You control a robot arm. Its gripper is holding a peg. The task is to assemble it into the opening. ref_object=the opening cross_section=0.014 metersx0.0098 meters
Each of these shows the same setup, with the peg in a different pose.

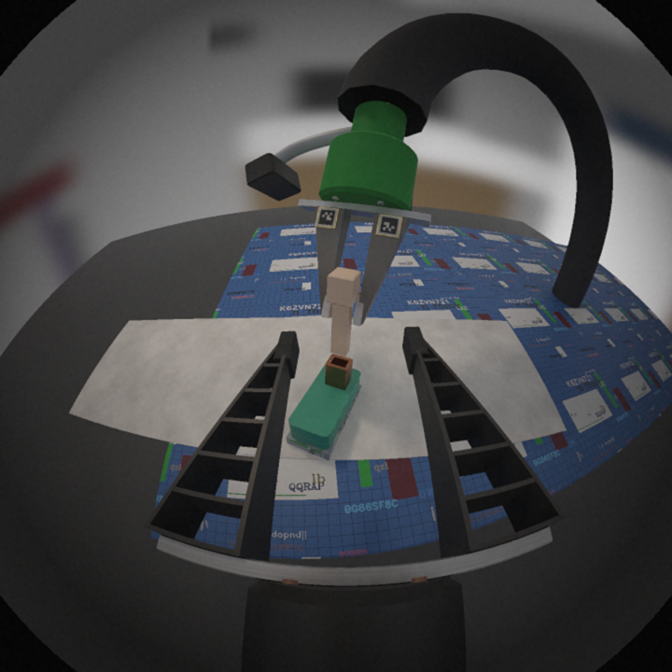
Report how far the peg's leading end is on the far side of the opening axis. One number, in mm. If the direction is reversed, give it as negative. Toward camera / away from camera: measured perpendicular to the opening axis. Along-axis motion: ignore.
0.0

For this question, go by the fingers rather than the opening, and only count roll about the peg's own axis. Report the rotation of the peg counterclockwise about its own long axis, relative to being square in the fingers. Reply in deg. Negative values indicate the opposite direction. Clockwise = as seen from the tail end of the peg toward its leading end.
0.0
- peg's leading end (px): (340, 351)

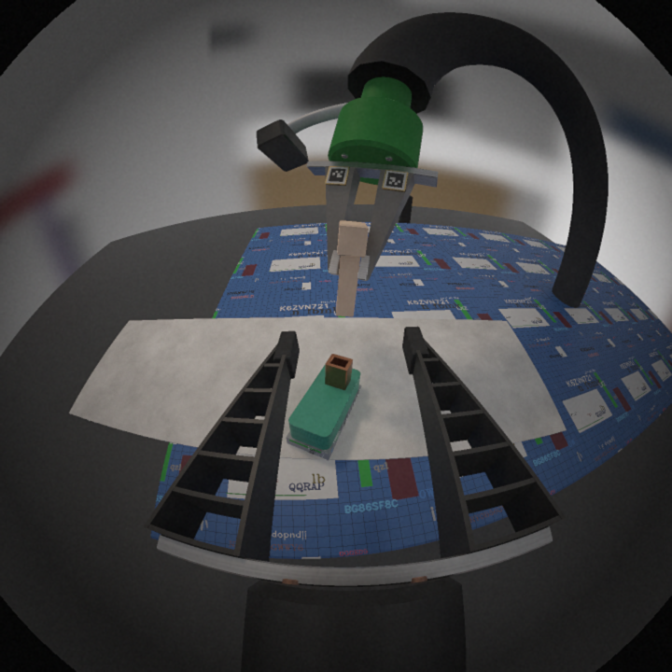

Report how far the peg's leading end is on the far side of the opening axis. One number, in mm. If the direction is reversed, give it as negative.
4.6

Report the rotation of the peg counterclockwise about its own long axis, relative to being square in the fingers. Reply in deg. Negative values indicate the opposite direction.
21.7
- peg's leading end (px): (344, 313)
